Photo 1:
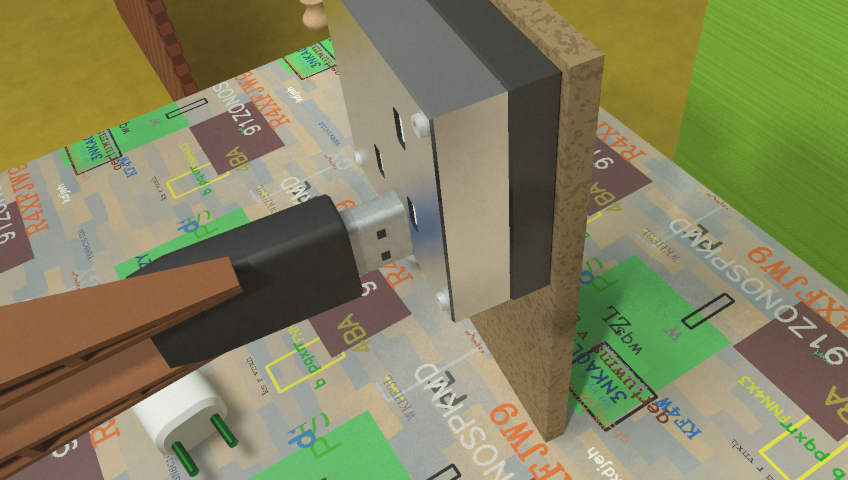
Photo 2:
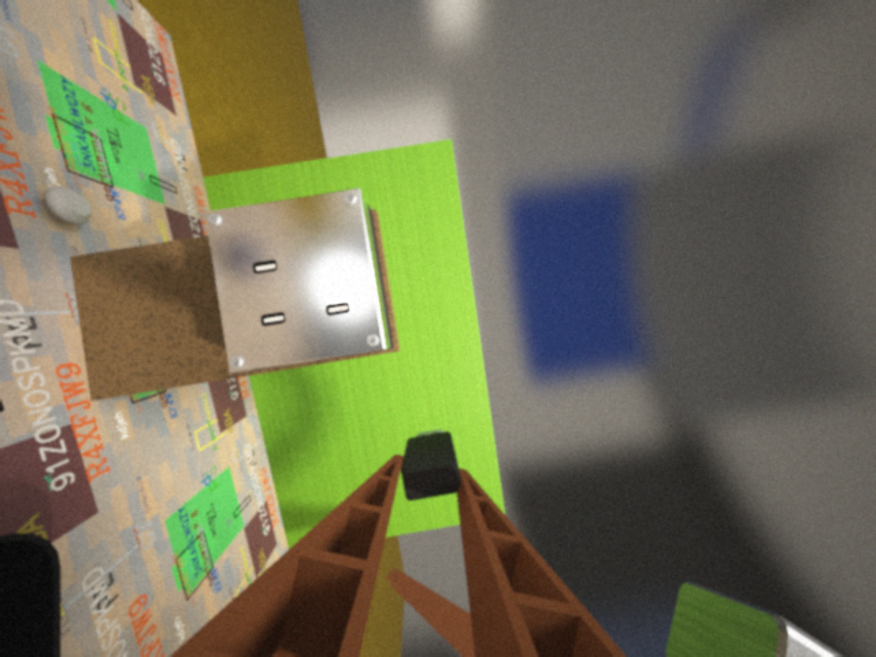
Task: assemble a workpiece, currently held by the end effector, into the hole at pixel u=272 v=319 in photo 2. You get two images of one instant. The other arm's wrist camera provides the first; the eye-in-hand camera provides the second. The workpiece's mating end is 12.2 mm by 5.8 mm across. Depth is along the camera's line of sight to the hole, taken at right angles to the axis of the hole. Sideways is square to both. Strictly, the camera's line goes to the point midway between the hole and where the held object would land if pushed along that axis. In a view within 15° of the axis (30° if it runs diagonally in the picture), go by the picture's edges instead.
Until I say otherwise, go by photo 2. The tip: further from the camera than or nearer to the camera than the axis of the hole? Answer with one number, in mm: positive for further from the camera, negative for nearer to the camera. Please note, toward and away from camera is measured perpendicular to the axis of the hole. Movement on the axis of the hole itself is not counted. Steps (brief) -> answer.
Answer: Photo 2: tip at (430, 437), hole at (272, 319)
Photo 1: tip at (404, 222), hole at (412, 214)
Let g be the gap along the axis, d the offset away from photo 2's camera, and s the offset downward in photo 2
s ≈ 79.8 mm
In photo 2 it looks -67.2 mm out along the axis: 0.46 g + 0.77 d - 0.44 s = -67.2
In photo 1 it looks 1.8 mm out along the axis: 0.98 g + 0.12 d - 0.17 s = 1.8
Solving: g = 22.4 mm, d = -55.1 mm
=> -55.1
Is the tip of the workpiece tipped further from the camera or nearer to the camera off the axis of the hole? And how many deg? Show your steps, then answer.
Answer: If it were straight, the workpiece would be seen about 18° from end-on
It's seen about 18° from end-on
Its tail end leans 18 - 18 = 0°
=> 0°
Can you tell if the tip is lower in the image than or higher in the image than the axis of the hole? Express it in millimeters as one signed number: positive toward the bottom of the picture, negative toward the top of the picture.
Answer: 79.8
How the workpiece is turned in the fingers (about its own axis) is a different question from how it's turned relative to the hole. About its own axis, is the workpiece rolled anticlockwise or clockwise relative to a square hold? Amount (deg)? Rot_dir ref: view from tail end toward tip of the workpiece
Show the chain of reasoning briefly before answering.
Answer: Across its tip, its midline runs from (416, 439) to (443, 434)
Square in the fingers, that would run from (416, 434) to (443, 440)
So it's rolled about 22° anticlockwise
=> 22° anticlockwise
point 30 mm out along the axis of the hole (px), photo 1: (319, 251)
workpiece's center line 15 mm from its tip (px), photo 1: (320, 256)
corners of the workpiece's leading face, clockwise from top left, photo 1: (393, 186), (407, 208), (415, 257), (402, 235)
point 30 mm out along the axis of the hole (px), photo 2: (235, 314)
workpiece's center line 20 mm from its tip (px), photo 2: (430, 454)
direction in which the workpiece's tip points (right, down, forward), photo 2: [-0.01, 0.01, 1.00]
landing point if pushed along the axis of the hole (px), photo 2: (430, 423)
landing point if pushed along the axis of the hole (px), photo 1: (519, 177)
